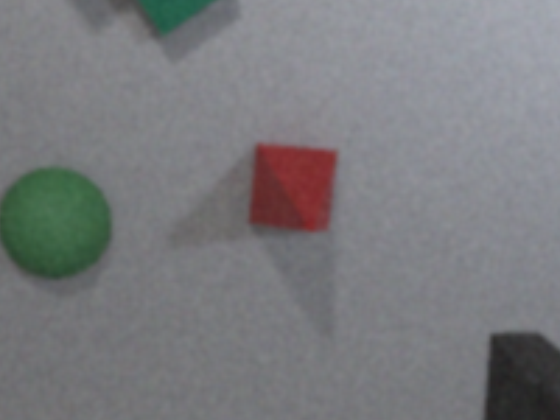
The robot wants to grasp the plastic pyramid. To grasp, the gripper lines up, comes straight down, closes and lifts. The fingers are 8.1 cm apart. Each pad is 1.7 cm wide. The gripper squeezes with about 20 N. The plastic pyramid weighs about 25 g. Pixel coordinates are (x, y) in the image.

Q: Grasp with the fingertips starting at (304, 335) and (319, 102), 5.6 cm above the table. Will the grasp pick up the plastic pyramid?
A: Yes
